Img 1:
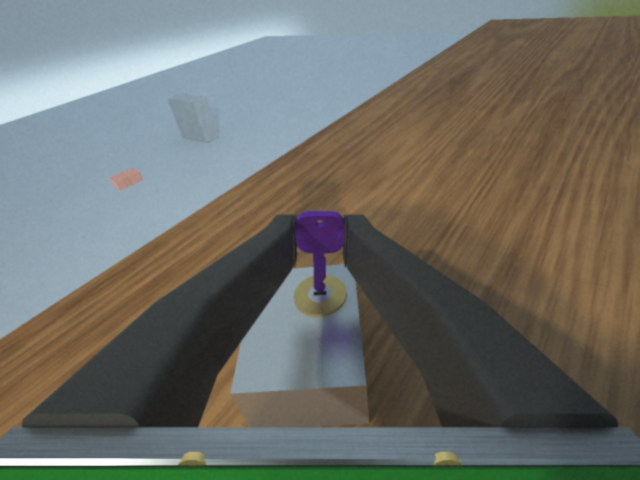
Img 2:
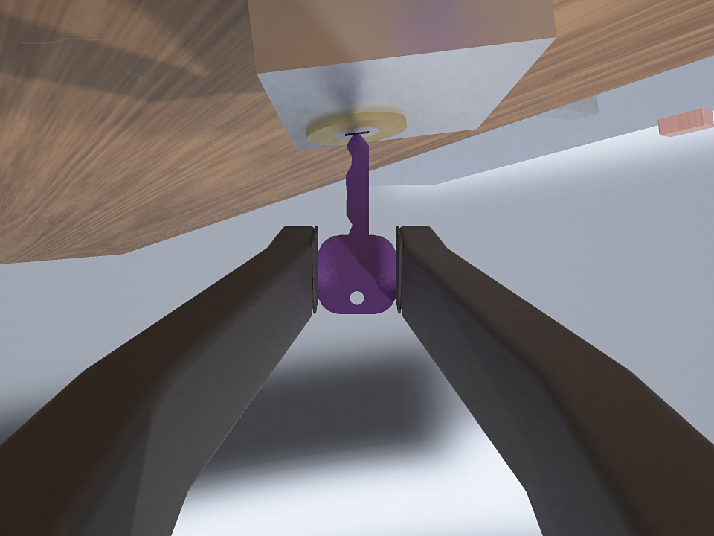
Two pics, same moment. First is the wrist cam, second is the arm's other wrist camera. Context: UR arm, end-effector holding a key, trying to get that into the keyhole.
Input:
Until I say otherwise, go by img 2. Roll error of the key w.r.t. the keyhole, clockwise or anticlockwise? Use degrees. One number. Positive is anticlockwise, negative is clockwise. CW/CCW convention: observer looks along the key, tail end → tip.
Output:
0.0
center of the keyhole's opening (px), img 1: [319, 293]
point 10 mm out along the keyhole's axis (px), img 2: [361, 168]
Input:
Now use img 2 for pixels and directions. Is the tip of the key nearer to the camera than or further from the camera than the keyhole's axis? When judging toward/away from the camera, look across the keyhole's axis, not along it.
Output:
further
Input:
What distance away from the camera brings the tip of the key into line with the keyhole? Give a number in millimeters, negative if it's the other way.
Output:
-2
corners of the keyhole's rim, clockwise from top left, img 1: [313, 291], [326, 290], [326, 294], [313, 295]
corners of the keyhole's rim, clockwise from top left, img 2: [344, 133], [369, 130], [369, 133], [345, 136]
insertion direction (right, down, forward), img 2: [-0.12, -0.99, 0.00]
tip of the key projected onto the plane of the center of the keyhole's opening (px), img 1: [320, 290]
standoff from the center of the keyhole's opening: 0 mm
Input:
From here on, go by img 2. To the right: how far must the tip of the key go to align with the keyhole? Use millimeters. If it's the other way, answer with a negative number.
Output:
0
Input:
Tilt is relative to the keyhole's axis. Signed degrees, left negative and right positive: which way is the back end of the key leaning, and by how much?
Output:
-6.9°
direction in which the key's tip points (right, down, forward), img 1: [0.00, 0.77, 0.64]
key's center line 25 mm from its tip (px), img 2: [357, 223]
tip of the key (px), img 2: [357, 135]
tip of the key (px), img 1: [319, 290]
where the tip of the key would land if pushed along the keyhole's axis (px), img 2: [356, 134]
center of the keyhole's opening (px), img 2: [357, 133]
